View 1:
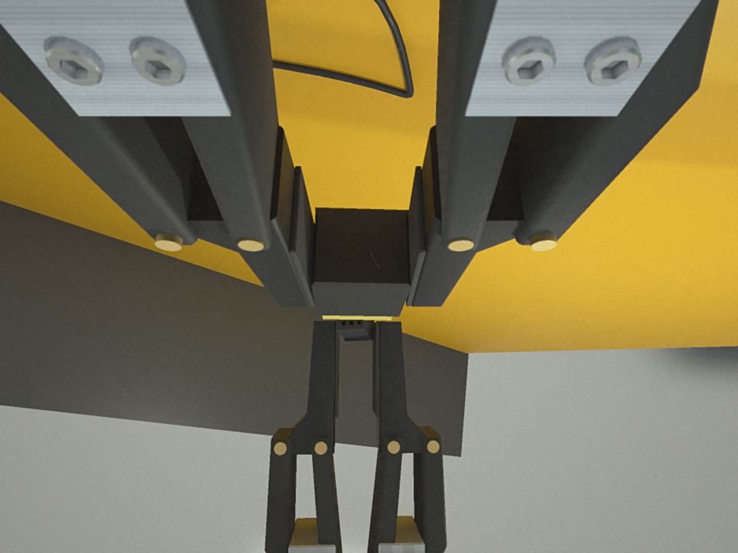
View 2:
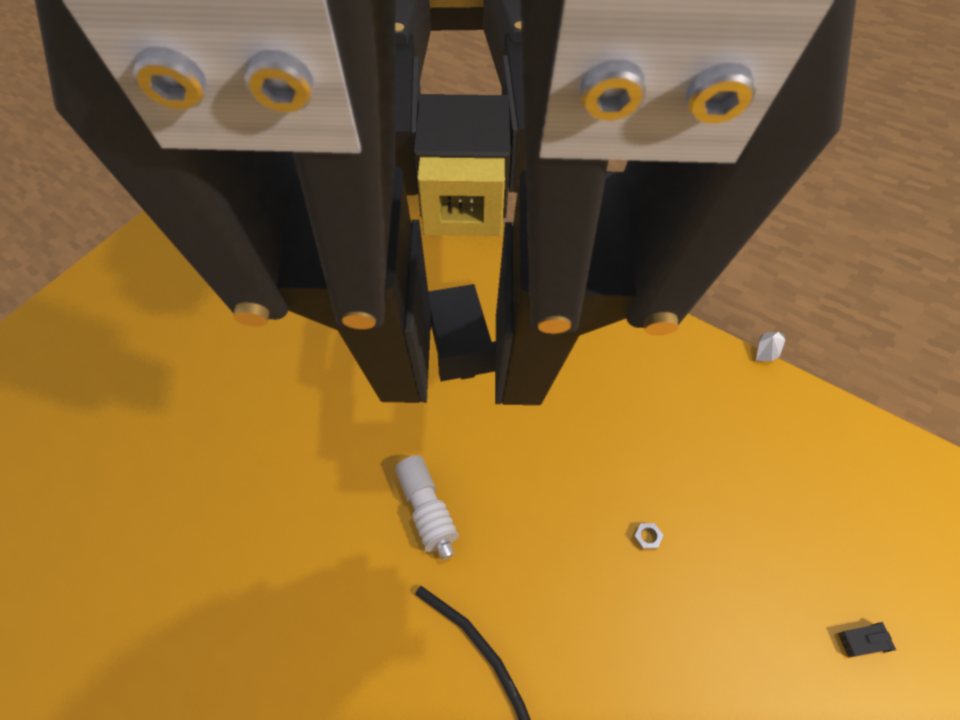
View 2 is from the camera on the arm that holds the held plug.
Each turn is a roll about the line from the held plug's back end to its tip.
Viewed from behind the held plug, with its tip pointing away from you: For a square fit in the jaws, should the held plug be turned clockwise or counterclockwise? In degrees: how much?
0 degrees
